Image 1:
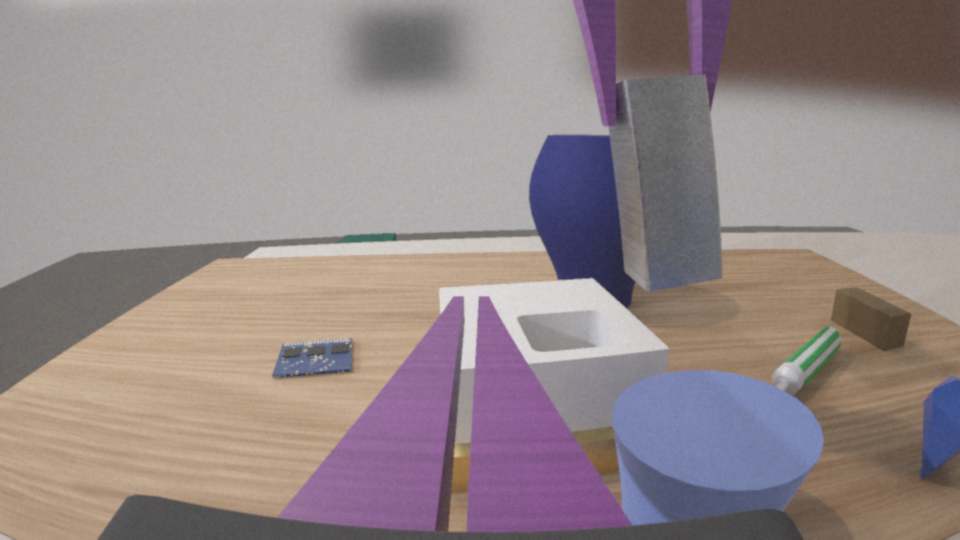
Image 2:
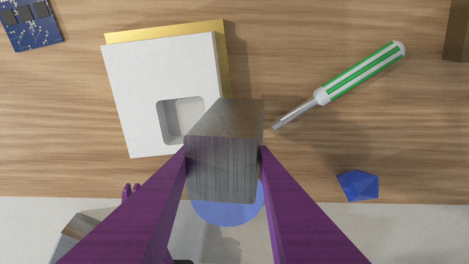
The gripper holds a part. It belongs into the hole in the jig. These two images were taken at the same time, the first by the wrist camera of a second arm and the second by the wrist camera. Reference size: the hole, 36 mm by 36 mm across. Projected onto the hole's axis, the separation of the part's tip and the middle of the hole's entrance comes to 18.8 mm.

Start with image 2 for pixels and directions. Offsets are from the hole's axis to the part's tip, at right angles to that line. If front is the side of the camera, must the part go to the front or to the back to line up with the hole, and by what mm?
To the back, 16.8 mm.

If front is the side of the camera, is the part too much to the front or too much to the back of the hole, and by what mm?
Too much to the front, 16.8 mm.

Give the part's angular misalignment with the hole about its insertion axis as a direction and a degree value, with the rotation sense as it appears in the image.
clockwise 7 deg

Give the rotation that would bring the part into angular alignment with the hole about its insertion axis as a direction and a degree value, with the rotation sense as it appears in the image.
anticlockwise 7 deg

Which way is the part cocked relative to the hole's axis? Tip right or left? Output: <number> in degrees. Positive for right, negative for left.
8

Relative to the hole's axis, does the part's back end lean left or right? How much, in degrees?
8 degrees left

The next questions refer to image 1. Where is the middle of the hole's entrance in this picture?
(569, 329)

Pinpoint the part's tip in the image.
(671, 274)

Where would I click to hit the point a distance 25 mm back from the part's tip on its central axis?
(667, 212)

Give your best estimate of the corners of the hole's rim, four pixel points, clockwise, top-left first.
(514, 315), (598, 309), (631, 343), (533, 353)

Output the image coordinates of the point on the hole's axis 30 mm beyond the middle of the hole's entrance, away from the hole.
(572, 252)

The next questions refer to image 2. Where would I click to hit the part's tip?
(240, 121)

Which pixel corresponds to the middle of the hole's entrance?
(183, 121)

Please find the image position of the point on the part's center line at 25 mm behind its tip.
(235, 133)

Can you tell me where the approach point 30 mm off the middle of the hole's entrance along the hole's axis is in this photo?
(175, 136)

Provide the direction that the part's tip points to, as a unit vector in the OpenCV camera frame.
[0.14, -0.32, 0.94]

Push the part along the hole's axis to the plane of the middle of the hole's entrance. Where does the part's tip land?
(239, 113)

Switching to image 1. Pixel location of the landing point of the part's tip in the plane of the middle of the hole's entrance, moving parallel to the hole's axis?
(667, 318)

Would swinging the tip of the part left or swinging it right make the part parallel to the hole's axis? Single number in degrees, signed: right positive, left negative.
-8
